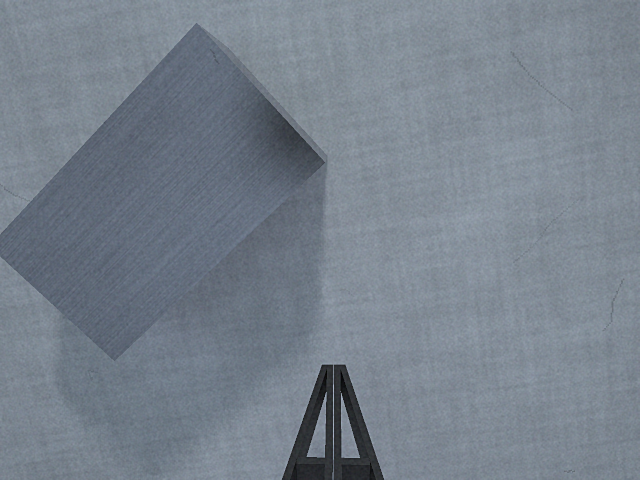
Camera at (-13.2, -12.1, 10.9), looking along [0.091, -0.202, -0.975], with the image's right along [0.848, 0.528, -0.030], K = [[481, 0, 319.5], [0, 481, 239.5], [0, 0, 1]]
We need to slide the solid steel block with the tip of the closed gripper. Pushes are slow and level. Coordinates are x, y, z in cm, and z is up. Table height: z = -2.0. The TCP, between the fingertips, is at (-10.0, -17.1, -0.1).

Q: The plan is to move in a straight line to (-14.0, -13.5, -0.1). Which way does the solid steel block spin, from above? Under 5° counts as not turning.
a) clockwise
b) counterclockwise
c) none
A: b

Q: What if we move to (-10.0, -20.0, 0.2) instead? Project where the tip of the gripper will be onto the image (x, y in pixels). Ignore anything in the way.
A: (273, 468)

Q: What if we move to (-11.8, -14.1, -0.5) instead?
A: (338, 233)
